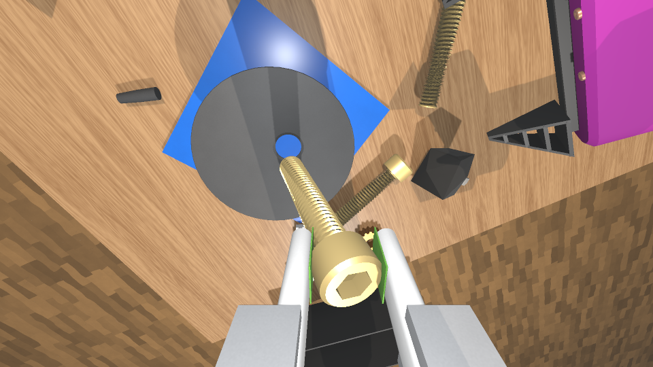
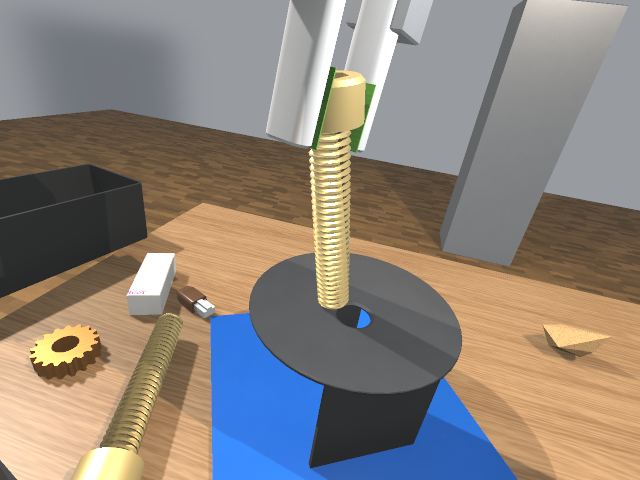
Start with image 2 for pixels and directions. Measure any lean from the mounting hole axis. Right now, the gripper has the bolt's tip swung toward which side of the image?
Right

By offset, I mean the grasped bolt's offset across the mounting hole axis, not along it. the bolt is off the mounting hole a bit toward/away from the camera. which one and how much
away, 6.0 mm

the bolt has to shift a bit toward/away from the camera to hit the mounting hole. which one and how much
toward, 6.0 mm

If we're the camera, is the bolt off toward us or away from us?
away from us

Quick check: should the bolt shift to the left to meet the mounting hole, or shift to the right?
It should shift to the right.

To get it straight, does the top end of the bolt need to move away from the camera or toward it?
Away
